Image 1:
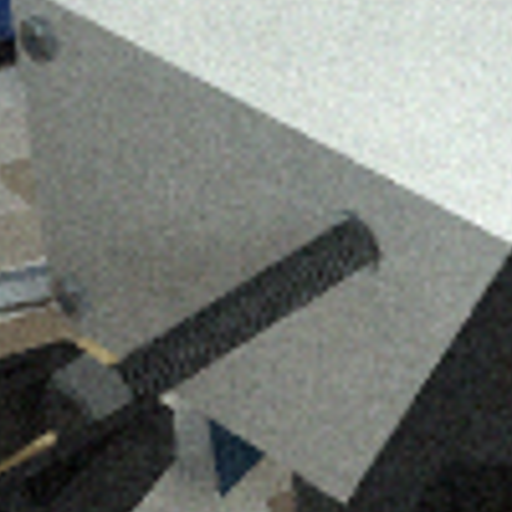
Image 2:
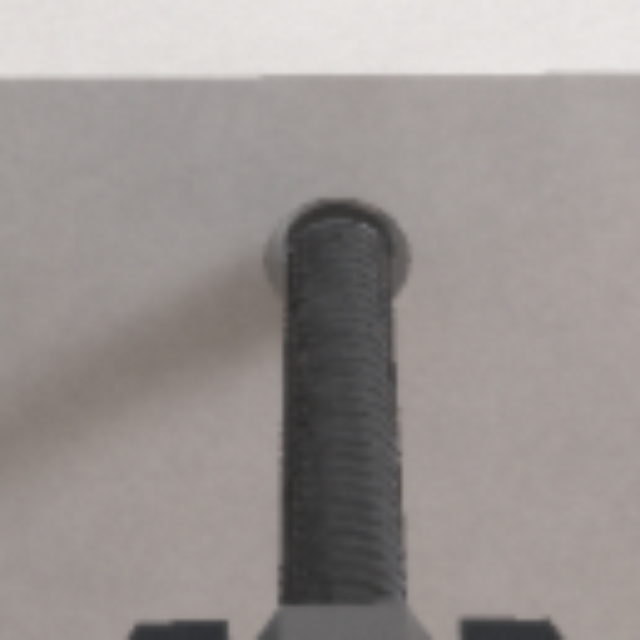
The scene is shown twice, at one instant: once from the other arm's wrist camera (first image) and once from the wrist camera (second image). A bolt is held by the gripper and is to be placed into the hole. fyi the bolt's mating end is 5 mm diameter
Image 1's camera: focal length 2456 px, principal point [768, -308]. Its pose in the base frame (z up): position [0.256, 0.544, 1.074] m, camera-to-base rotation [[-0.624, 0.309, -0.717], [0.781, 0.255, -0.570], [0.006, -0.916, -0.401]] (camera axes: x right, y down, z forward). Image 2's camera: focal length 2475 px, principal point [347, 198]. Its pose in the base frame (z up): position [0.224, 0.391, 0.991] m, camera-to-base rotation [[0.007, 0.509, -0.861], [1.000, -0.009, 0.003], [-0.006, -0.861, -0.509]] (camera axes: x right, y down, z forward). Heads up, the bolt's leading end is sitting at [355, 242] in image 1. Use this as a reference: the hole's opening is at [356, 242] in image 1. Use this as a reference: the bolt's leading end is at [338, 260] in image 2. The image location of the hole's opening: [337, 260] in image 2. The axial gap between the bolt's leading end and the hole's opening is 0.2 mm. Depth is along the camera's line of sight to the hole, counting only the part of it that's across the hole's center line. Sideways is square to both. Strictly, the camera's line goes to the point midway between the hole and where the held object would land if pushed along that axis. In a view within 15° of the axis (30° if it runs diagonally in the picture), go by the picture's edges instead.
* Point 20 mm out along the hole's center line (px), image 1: [193, 345]
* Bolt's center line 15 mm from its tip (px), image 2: [340, 451]
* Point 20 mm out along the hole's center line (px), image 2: [339, 527]
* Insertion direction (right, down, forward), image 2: [-0.01, -0.51, 0.86]
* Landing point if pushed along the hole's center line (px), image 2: [338, 258]
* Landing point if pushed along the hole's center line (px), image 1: [356, 241]

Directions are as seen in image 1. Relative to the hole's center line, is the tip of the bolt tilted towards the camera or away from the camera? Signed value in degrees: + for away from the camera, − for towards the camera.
0.3

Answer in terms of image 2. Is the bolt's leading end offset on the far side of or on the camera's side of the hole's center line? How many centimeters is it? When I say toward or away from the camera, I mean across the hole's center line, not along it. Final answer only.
0.0 cm
